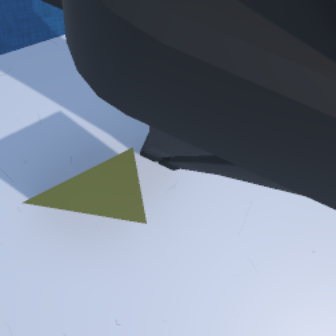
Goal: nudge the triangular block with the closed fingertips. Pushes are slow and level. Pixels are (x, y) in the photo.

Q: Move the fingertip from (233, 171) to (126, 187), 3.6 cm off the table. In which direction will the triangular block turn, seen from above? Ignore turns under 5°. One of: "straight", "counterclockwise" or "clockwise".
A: straight
